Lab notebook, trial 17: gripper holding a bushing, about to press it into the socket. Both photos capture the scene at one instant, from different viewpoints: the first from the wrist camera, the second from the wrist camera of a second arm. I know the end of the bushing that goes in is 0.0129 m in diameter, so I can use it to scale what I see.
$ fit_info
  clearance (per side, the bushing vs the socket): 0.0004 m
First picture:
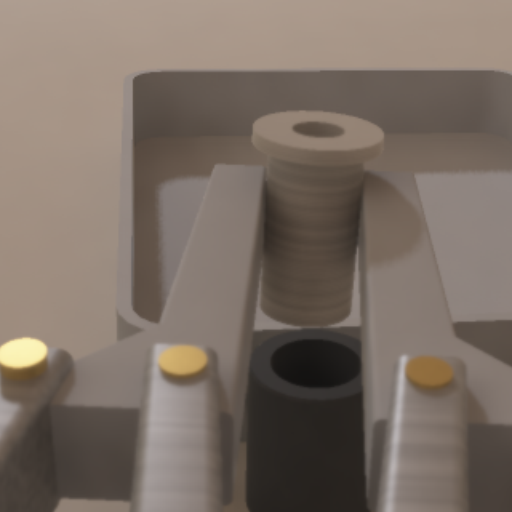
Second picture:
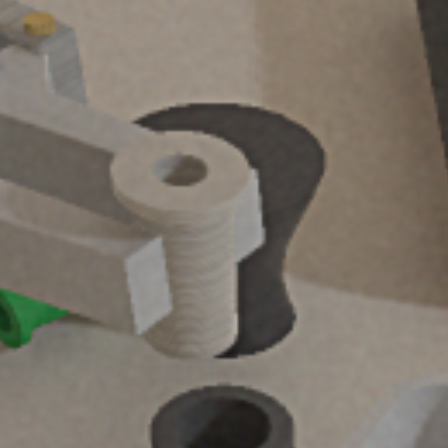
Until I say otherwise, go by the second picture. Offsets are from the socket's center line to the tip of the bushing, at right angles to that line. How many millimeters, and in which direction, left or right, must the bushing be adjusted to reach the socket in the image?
3 mm, right
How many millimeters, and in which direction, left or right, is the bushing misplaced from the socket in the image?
3 mm, left
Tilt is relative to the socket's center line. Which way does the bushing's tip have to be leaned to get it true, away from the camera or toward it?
Toward
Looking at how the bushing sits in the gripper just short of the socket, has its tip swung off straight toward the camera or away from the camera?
Its tip has swung 3° away from the camera.
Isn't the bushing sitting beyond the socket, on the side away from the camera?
Yes
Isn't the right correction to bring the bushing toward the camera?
Yes
